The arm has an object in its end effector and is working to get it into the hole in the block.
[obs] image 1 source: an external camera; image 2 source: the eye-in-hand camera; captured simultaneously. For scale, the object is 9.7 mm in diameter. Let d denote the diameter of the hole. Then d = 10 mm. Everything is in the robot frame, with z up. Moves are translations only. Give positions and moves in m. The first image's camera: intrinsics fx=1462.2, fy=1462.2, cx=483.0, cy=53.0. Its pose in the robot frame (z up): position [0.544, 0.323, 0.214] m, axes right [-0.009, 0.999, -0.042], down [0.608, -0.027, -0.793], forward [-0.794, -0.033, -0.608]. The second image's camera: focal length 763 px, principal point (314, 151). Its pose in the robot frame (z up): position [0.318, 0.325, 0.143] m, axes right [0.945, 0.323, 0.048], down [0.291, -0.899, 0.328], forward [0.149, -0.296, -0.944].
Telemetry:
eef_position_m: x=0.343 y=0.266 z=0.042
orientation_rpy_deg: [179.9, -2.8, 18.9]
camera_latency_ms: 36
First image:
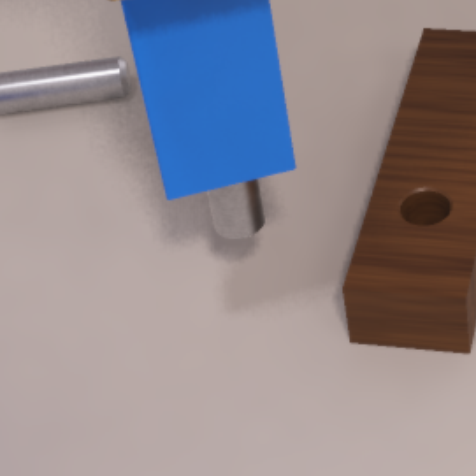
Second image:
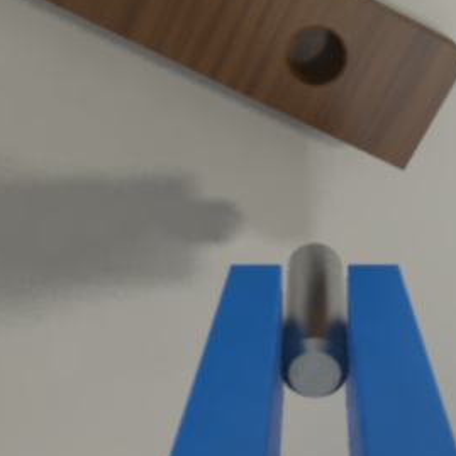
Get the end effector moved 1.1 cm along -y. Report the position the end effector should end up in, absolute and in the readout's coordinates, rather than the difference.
x=0.343 y=0.255 z=0.042
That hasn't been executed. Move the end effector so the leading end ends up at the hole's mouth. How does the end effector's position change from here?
x=-0.011 y=0.034 z=-0.006
